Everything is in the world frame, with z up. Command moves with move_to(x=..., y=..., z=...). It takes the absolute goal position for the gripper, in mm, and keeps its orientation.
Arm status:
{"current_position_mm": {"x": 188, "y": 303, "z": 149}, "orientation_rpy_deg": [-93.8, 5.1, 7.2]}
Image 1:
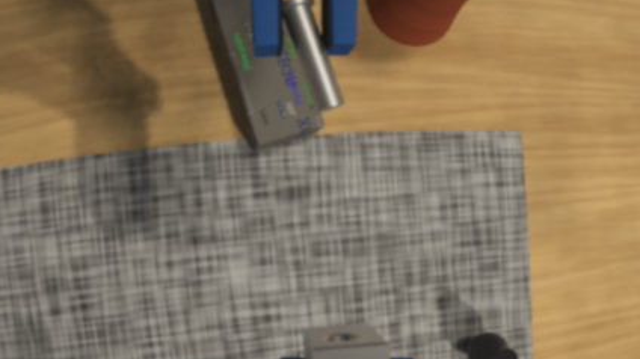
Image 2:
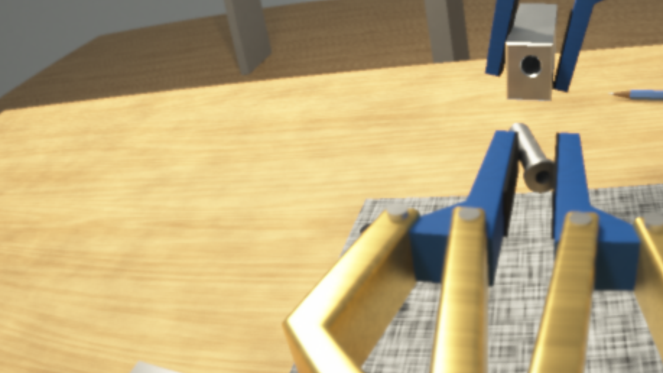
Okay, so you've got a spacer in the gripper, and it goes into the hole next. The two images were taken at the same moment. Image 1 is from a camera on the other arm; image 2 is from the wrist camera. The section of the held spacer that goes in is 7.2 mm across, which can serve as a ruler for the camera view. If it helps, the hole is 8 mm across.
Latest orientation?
[-93.8, 5.1, 7.2]
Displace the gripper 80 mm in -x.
move_to(x=108, y=303, z=149)
